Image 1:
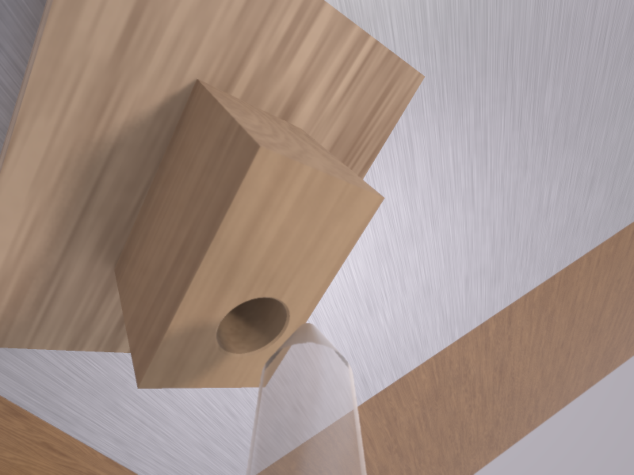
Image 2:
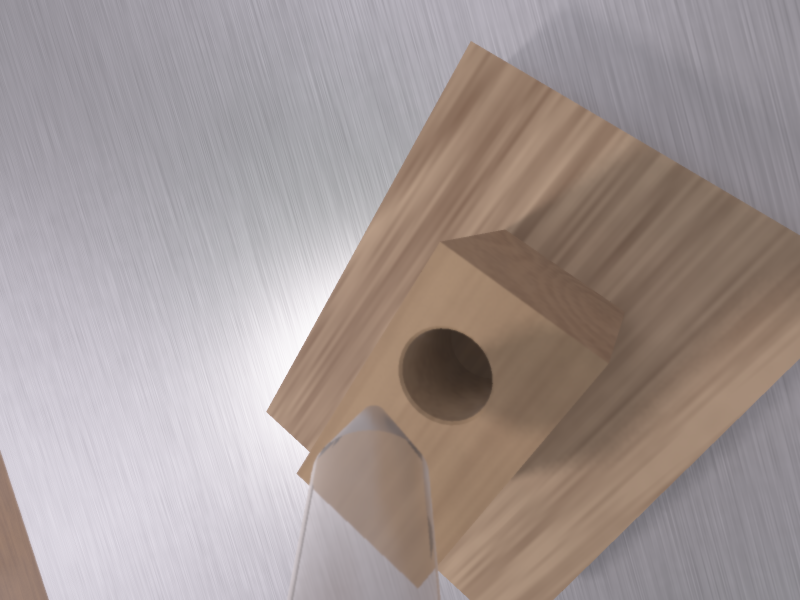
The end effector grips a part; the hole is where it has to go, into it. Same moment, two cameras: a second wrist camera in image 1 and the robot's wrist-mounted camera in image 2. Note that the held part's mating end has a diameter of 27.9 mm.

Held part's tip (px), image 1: (307, 331)
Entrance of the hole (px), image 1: (253, 328)
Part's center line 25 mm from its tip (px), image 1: (307, 380)
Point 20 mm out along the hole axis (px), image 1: (273, 367)
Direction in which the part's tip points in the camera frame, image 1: [-0.01, -0.40, 0.92]
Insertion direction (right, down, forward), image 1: [-0.45, -0.53, 0.71]
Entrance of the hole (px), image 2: (444, 376)
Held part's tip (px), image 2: (373, 415)
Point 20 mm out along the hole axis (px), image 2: (417, 398)
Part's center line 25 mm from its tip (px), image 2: (370, 478)
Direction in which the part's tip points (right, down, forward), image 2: [-0.01, -0.40, 0.92]
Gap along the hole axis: 17 mm
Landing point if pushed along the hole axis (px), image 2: (399, 396)
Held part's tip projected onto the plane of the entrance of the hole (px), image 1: (287, 300)

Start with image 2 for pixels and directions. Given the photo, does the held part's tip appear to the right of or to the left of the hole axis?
Left

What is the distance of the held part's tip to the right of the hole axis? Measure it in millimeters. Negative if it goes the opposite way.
-15

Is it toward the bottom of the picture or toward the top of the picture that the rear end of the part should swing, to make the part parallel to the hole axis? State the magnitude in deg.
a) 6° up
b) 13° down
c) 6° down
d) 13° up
d

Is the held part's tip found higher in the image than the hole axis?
No

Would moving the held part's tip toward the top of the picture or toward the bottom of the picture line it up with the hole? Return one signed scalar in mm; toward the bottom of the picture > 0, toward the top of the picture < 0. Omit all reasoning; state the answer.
-8

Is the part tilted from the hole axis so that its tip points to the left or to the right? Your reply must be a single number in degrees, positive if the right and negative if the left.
-25

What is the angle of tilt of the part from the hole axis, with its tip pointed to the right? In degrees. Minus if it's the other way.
-25
